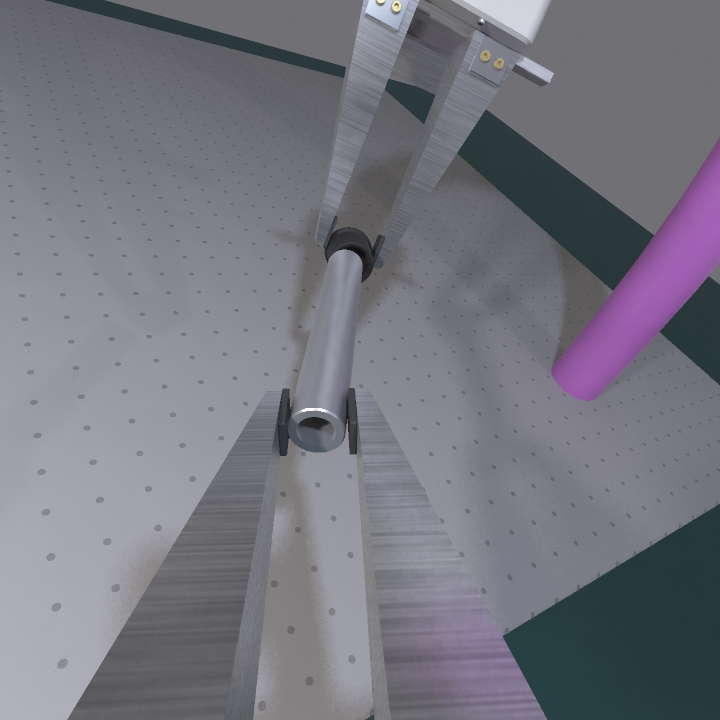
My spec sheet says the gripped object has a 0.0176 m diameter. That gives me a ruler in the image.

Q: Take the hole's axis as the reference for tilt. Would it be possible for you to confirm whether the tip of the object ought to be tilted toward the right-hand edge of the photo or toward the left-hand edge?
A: It ought to be tilted toward the left-hand edge.
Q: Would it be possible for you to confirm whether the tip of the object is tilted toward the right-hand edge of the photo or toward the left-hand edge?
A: It is tilted toward the right-hand edge.
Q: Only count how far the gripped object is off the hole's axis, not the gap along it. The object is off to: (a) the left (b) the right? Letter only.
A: a
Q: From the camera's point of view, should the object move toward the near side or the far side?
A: Toward the far side.
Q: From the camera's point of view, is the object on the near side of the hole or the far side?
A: The near side.
